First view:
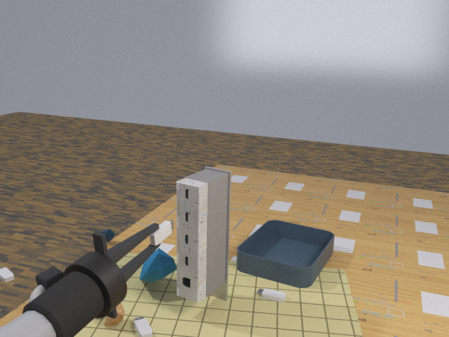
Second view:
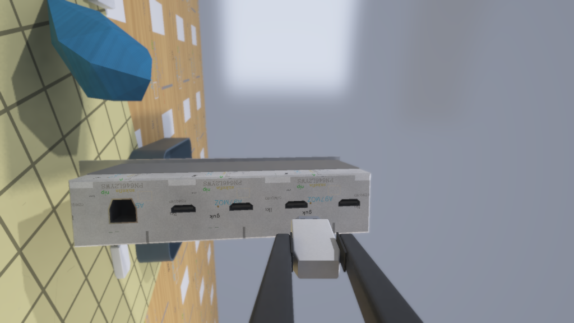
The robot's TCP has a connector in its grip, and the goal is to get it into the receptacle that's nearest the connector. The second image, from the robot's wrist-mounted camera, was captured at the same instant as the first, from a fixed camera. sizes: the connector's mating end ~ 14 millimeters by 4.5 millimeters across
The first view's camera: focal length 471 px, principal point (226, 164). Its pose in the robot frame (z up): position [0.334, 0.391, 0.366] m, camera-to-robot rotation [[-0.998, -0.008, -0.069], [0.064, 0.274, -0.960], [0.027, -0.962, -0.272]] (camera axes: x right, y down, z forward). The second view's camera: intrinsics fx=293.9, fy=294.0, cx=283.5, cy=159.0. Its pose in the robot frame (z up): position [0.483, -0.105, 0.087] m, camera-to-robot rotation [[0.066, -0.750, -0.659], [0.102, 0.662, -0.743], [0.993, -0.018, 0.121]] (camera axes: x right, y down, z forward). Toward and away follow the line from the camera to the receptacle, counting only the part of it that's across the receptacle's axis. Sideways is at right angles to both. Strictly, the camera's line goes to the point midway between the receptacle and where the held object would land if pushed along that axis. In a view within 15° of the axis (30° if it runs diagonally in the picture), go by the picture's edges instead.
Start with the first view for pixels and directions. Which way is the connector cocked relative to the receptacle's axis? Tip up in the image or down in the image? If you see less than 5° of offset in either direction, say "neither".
up
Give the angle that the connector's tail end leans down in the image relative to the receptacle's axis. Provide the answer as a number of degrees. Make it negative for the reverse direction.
+8
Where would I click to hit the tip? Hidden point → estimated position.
(172, 223)
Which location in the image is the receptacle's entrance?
(186, 216)
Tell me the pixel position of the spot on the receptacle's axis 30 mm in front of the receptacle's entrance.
(173, 223)
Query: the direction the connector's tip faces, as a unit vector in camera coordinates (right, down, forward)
[0.46, -0.35, 0.82]
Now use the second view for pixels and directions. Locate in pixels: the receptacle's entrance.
(296, 204)
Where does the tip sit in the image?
(308, 220)
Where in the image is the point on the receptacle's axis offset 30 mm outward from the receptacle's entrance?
(305, 219)
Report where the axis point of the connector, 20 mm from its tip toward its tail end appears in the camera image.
(311, 237)
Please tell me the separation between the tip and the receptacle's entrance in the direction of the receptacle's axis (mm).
31.9 mm
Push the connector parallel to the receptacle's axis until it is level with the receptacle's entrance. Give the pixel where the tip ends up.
(297, 204)
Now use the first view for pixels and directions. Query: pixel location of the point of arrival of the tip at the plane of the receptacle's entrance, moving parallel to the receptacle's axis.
(186, 216)
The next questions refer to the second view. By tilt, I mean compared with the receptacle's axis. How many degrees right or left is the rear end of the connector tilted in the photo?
7° left.
